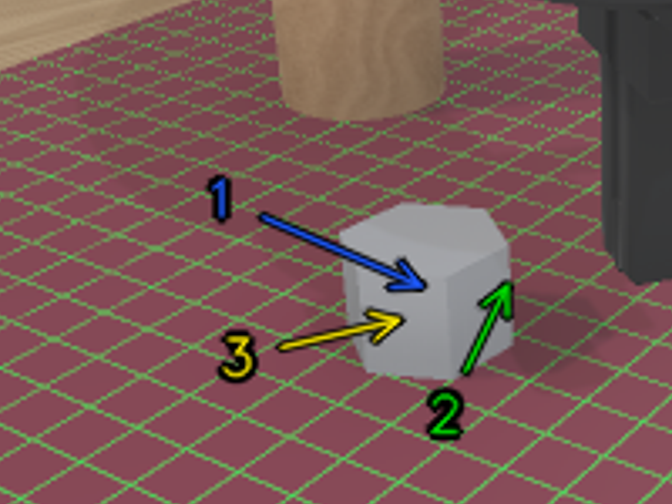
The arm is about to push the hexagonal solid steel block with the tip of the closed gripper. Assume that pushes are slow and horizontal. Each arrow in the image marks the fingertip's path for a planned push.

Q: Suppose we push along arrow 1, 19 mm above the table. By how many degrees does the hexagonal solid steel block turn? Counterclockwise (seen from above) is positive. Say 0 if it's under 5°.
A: 55
